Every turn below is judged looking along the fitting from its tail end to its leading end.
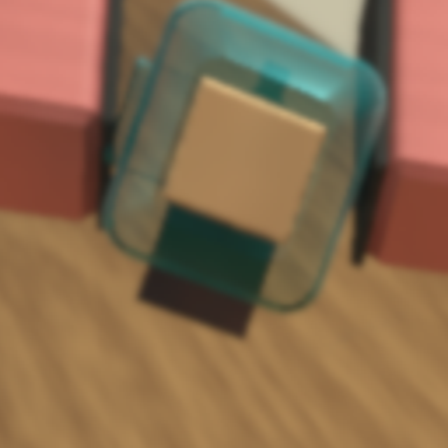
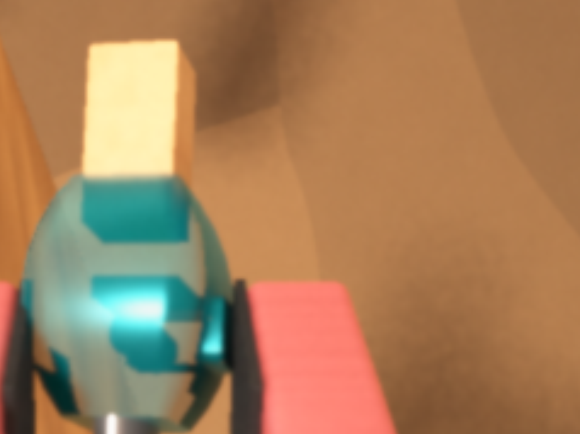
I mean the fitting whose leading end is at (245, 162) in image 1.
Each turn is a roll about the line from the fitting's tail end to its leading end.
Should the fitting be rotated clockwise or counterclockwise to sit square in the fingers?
clockwise

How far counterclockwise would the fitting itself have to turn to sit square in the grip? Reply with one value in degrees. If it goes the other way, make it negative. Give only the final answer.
-14

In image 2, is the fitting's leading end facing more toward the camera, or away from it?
away
